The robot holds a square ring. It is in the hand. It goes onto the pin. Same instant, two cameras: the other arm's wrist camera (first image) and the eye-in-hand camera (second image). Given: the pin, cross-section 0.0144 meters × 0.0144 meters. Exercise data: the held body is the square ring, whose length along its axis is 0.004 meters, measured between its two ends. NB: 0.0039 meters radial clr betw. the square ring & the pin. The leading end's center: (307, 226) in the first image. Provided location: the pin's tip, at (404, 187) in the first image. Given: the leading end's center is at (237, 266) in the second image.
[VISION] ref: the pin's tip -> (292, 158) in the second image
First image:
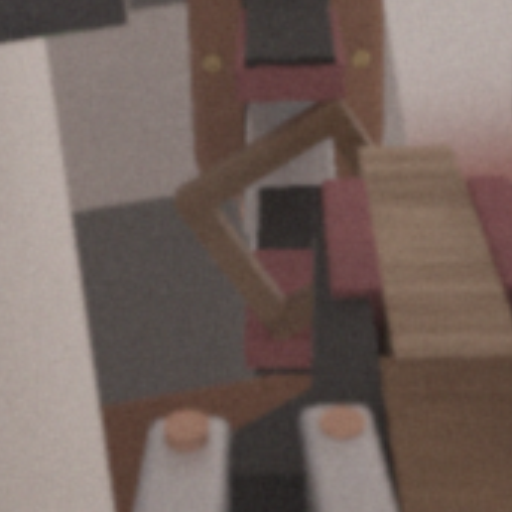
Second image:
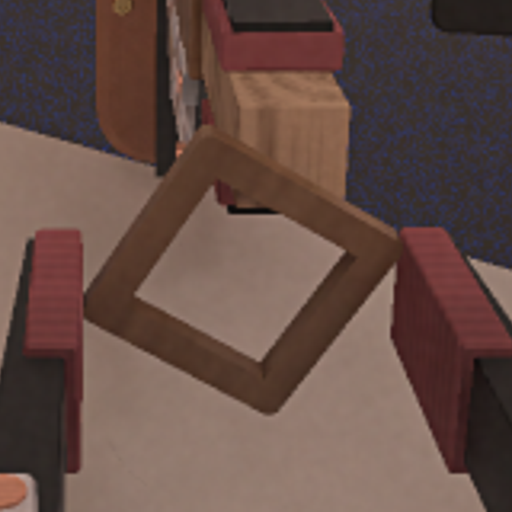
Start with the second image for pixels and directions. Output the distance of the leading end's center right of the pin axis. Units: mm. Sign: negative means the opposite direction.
-11.2

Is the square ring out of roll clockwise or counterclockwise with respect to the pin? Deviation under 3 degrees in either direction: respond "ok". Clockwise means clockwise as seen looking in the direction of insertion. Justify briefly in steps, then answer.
Across its leading end, its midline runs from (138, 212) to (333, 319)
Matched to the pin, that would run from (121, 267) to (354, 266)
So it's rolled about 32° clockwise
So: clockwise

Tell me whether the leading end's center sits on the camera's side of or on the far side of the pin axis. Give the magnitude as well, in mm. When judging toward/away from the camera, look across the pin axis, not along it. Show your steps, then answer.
The second image: leading end at (237, 266), pin at (292, 158)
The first image: leading end at (307, 226), pin at (404, 187)
Let g be the gap along the axis, d the offset away from the second image's camera, and s the offset to the right in the second image
s ≈ -11.2 mm
In the second image it looks 11.1 mm out along the axis: 0.4 g + 0.91 d + 0.07 s = 11.1
In the first image it looks -16.6 mm across the axis (right is positive): -0.86 d + 0.51 s = -16.6
Solving: g = 0.9 mm, d = 12.7 mm
So: 12.7 mm to the far side

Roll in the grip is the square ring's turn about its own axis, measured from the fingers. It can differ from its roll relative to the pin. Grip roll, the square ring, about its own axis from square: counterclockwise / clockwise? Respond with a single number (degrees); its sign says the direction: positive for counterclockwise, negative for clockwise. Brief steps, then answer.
Across its leading end, its midline runs from (138, 212) to (333, 319)
Square in the fingers, that would run from (121, 267) to (354, 266)
So it's rolled about 32° clockwise
So: -32
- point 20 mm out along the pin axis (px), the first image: (392, 137)
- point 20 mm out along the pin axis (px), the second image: (317, 221)
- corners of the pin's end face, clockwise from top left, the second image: (239, 107), (350, 106), (344, 207), (236, 208)
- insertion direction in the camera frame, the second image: [0.02, -0.33, 0.94]
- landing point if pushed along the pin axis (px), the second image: (236, 263)
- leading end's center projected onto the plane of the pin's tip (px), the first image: (307, 229)

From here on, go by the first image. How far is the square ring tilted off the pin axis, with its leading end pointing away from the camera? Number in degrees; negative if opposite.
0
